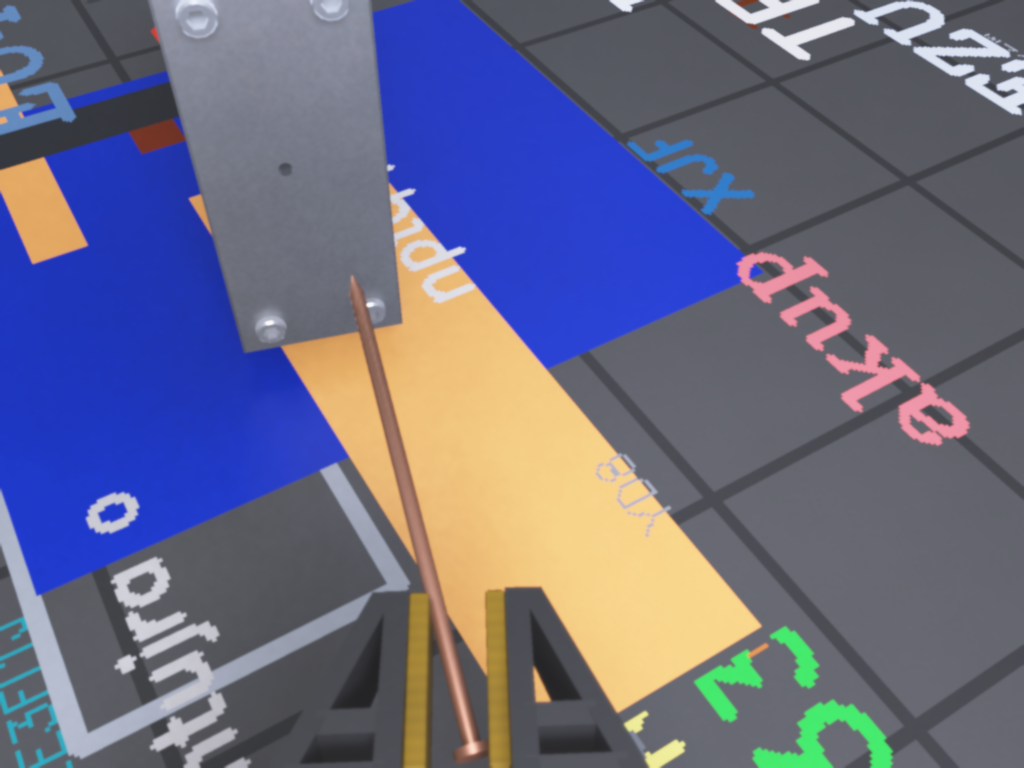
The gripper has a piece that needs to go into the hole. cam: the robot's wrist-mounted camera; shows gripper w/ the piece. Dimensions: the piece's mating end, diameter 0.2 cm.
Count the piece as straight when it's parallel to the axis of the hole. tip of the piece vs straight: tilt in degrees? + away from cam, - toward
-11°
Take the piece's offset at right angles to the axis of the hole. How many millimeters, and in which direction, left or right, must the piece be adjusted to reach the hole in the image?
6 mm, left
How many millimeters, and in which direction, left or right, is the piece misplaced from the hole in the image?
6 mm, right
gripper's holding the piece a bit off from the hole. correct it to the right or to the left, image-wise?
to the left
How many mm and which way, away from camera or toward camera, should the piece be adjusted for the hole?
2 mm away from the camera.
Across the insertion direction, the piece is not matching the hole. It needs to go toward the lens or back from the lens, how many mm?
Back from the lens, 2 mm.
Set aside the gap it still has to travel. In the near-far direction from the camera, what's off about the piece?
It's too near the camera.
